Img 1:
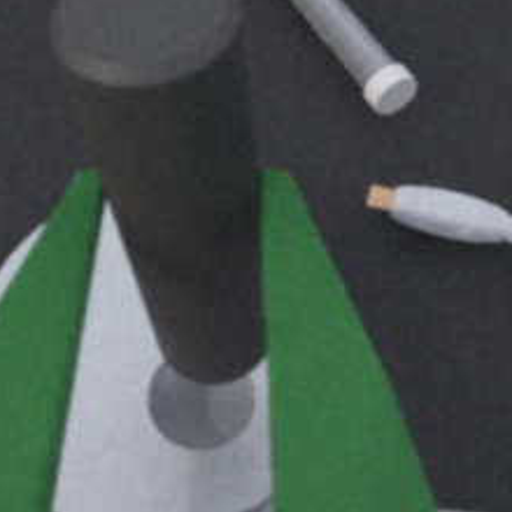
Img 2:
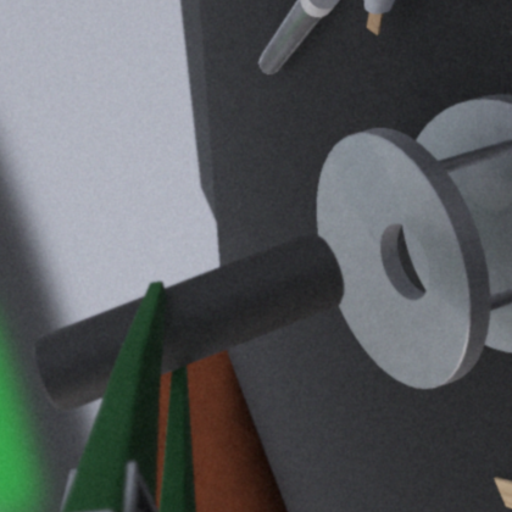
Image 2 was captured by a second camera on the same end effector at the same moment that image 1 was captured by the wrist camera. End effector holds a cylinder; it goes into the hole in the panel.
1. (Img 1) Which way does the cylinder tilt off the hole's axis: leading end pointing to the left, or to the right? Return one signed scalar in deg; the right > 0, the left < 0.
+5
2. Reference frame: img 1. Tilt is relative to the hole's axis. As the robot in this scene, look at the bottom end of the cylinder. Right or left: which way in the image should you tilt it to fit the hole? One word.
left
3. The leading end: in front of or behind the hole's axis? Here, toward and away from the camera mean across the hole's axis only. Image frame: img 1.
Behind
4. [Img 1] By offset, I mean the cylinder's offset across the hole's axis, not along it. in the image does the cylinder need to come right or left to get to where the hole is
left
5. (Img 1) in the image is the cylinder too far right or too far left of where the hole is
too far right
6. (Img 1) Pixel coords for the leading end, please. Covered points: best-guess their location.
[216, 331]
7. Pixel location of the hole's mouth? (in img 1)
[201, 395]
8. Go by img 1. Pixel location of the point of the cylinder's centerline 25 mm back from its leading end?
[205, 282]
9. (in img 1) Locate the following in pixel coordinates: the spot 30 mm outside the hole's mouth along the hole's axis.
[198, 347]
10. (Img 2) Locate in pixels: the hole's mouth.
[402, 262]
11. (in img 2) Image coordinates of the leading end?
[327, 267]
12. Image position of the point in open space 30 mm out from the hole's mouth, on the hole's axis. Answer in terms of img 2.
[327, 285]
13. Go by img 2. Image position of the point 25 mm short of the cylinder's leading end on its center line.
[264, 291]
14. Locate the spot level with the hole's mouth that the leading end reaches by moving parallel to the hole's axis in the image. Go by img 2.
[395, 246]
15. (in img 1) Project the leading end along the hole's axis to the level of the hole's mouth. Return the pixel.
[217, 377]
